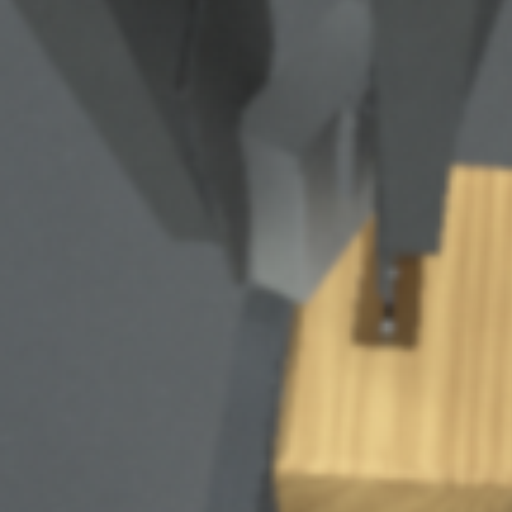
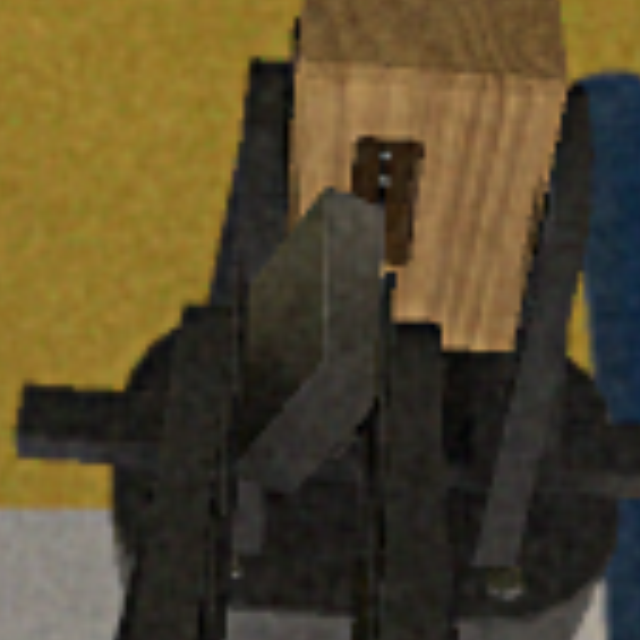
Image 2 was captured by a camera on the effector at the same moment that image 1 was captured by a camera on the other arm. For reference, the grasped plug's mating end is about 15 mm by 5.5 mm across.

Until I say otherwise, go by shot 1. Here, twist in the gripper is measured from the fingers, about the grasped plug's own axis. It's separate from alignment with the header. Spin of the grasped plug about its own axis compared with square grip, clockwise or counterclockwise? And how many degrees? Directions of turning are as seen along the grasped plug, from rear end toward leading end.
Clockwise, 25.4 deg
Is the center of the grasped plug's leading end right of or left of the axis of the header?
Left
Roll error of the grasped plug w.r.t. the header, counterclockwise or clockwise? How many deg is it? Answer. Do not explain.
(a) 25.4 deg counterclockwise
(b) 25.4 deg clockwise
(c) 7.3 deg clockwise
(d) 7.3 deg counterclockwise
b
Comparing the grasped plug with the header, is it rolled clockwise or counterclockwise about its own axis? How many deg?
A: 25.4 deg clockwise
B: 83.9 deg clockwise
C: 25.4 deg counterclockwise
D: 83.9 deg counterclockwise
A
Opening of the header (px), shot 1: (390, 277)
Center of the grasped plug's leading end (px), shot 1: (323, 233)
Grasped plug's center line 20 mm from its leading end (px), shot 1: (322, 75)
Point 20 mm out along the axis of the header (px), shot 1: (394, 130)
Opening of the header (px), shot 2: (382, 203)
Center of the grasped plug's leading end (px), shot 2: (313, 247)
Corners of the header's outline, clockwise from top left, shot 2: (354, 135), (425, 140), (408, 266), (342, 261)
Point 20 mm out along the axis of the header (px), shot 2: (379, 372)
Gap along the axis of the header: 6.1 mm
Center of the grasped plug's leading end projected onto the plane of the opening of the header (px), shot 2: (316, 200)
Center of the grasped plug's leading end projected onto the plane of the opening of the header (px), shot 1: (325, 274)
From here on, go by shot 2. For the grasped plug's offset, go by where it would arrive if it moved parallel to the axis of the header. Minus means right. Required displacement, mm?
-6.0 mm
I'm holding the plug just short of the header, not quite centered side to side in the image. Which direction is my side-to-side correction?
Rightward.
